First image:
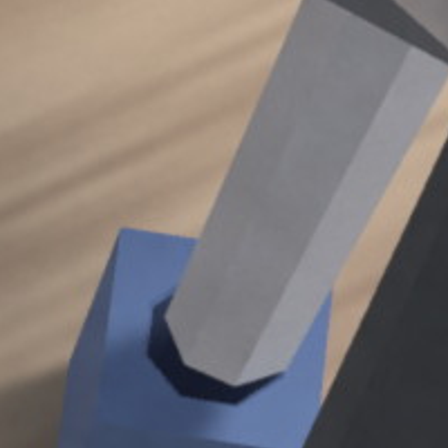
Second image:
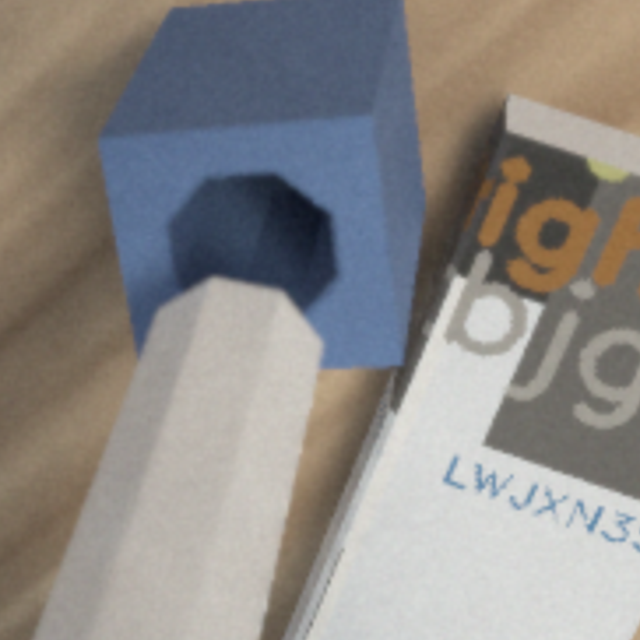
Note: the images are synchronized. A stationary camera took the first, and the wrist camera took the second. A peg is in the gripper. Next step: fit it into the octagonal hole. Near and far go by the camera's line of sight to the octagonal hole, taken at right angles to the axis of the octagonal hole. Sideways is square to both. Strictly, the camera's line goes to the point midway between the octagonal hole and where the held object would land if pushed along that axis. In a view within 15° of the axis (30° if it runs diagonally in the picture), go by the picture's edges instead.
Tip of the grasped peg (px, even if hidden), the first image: (234, 324)
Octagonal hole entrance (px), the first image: (216, 339)
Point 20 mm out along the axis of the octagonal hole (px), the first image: (273, 222)
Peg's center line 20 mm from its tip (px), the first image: (289, 212)
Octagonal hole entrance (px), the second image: (251, 253)
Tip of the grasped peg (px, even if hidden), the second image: (237, 348)
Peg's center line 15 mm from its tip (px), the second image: (193, 493)
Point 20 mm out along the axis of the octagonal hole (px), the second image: (199, 411)
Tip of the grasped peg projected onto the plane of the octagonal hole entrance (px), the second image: (255, 289)
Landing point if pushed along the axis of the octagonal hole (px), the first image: (212, 368)

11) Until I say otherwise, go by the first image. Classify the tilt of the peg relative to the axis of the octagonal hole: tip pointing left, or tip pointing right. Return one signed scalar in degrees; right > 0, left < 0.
0

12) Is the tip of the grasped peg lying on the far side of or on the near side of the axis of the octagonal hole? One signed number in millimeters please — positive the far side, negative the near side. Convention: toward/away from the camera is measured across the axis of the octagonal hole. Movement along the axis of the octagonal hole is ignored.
-2.4

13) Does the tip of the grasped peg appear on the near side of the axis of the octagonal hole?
Yes

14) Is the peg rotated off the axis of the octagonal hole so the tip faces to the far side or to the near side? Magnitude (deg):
3 degrees to the far side

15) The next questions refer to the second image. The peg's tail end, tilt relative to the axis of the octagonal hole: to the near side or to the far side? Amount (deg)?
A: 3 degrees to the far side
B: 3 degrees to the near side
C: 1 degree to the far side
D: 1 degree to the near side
A

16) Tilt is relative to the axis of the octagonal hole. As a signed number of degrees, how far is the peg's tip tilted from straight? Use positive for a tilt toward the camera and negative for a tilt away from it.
+3°
